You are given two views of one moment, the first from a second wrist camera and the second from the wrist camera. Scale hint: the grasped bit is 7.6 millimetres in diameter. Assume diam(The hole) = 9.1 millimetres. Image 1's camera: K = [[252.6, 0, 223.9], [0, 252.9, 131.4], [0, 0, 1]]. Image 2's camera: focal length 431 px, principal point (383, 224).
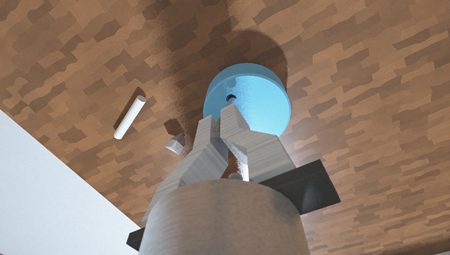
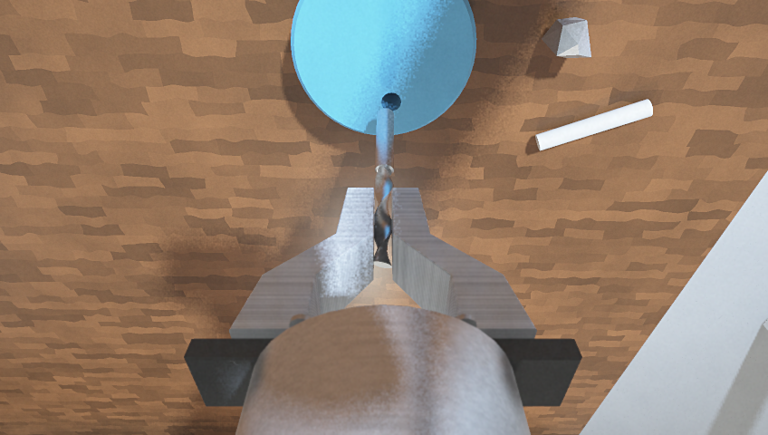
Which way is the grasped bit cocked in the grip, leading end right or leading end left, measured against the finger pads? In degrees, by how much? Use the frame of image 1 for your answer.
left, 1°
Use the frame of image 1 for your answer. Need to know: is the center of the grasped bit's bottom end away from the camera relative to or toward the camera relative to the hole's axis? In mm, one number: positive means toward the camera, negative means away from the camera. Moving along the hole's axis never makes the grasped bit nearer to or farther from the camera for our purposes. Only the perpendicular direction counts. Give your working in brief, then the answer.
Image 1: leading end at (233, 101), hole at (231, 99)
Image 2: leading end at (385, 113), hole at (391, 102)
Let g be the gap along the axis, d the offset away from image 1's camera, and s the offset to the right in image 1
s ≈ 1.7 mm
In image 1 it looks 2.2 mm out along the axis: 0.44 g + 0.9 d - 0.01 s = 2.2
In image 2 it looks 4.9 mm out along the axis: 0.43 g - 0.75 d - 0.5 s = 4.9
Solving: g = 9.5 mm, d = -2.2 mm
Final answer: +2.2
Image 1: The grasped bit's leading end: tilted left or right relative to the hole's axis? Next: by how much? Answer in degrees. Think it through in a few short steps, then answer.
Leading end at (233, 101)
50 mm back along its center line: (224, 120)
If it were straight, that would be at (232, 135)
The difference has a component of 8.6 px left
At about 1.53 px/mm, that's 8.6 / 1.53 = 5.6 mm
Its back end leans asin(5.6 / 50) = 6° that way, so its leading end points right
Final answer: right, 6°
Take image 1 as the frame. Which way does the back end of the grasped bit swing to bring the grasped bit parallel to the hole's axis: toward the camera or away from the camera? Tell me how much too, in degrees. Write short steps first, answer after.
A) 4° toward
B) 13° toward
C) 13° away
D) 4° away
Leading end at (233, 101)
50 mm back along its center line: (224, 120)
If it were straight, that would be at (232, 135)
The difference has a component of 14.0 px toward the camera
At about 1.29 px/mm, that's 14.0 / 1.29 = 10.9 mm
Its back end leans asin(10.9 / 50) = 13° that way, so its leading end points away from the camera
Final answer: C
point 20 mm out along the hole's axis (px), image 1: (230, 110)
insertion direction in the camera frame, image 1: [0.04, -0.55, 0.84]
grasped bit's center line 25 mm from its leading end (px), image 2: (384, 155)
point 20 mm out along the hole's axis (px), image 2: (391, 123)
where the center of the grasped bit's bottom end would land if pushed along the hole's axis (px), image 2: (385, 104)
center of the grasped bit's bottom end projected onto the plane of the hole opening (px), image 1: (233, 96)
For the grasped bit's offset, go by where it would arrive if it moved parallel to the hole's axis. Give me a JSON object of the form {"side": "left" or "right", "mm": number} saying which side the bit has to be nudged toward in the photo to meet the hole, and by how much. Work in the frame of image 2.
{"side": "right", "mm": 2.6}
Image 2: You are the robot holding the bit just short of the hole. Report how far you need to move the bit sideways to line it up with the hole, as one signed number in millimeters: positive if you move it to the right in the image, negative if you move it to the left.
+2.6 mm
